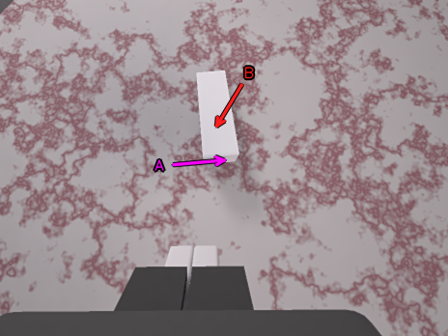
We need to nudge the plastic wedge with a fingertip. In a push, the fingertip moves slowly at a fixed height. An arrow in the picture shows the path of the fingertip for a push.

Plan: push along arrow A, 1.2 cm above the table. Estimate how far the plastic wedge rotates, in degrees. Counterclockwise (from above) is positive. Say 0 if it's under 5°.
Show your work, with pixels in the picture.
The push goes from [173, 164] to [223, 160].
In the picture, it goes mostly right.
The center of mass is at [216, 125].
The push's line passes below the center of mass.
Pushing right, below the center of mass, turns it counterclockwise.
Answer: 42
